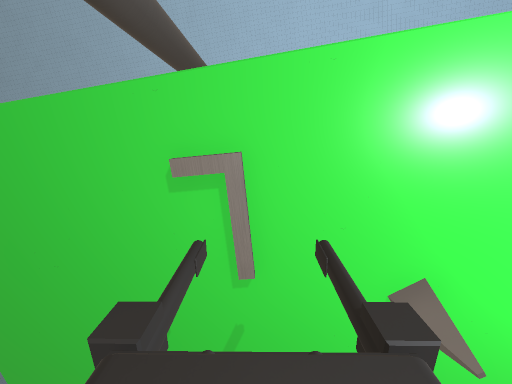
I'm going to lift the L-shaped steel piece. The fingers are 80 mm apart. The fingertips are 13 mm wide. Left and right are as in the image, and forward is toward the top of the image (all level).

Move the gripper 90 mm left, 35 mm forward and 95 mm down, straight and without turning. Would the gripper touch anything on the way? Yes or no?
Yes

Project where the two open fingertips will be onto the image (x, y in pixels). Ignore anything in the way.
(144, 176) and (215, 175)

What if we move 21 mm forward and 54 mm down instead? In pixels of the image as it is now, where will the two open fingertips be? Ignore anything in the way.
(218, 199) and (303, 199)

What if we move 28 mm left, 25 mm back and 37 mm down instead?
(187, 252) and (272, 251)
